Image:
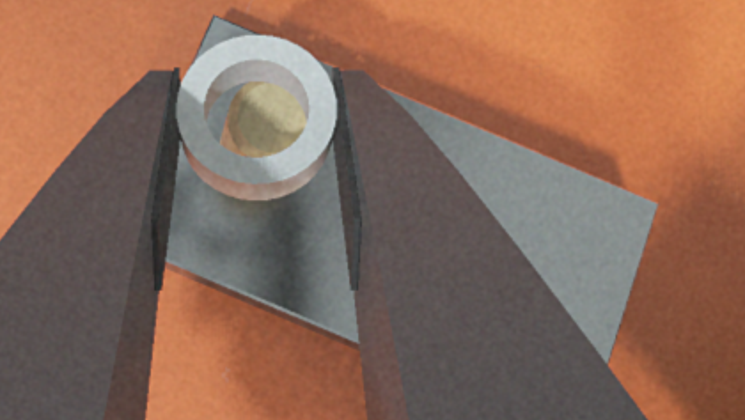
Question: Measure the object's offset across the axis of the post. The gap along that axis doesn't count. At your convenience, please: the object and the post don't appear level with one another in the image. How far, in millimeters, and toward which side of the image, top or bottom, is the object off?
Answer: Toward the bottom, 3.1 mm
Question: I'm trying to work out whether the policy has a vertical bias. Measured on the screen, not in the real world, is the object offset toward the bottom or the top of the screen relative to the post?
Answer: Bottom
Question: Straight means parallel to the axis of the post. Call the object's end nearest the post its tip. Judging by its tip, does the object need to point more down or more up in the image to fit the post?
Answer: up
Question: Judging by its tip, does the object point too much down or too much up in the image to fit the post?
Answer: down
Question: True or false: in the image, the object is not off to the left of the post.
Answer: False
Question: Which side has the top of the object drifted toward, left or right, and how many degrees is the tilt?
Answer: Left, 5°
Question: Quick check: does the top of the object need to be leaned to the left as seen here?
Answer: No.
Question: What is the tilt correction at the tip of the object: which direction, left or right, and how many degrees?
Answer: Left, 5°
